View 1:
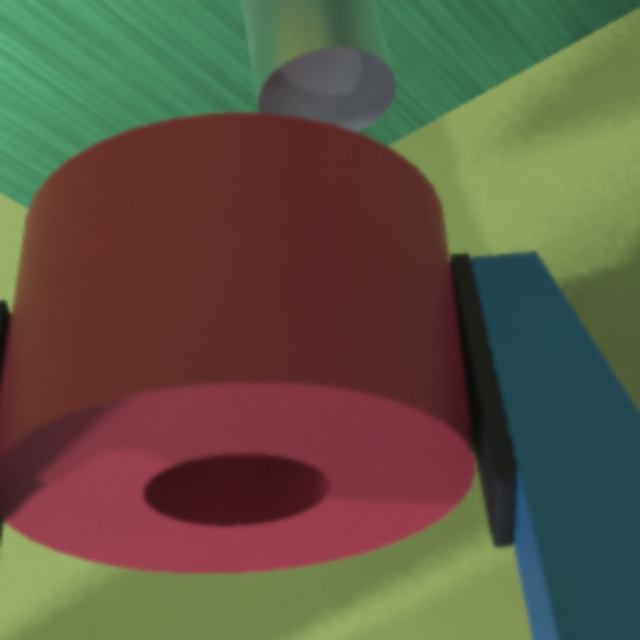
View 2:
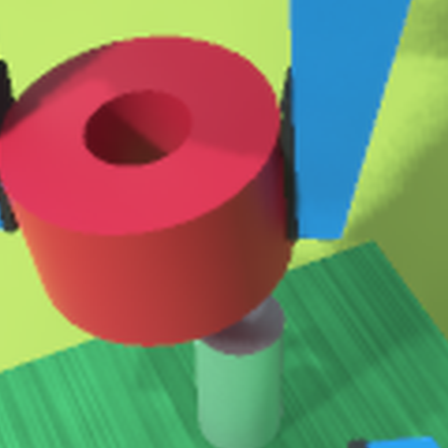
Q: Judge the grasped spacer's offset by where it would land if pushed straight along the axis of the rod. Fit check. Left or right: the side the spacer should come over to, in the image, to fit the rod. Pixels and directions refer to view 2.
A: Right
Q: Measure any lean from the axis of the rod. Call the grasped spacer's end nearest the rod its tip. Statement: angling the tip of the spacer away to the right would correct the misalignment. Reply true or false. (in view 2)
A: false
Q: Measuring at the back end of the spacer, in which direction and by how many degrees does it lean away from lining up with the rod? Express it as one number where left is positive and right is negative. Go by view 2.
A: +7.0°
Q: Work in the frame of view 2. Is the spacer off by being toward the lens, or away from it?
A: Away from the lens, 2 mm.
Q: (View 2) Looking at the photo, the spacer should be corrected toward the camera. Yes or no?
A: Yes
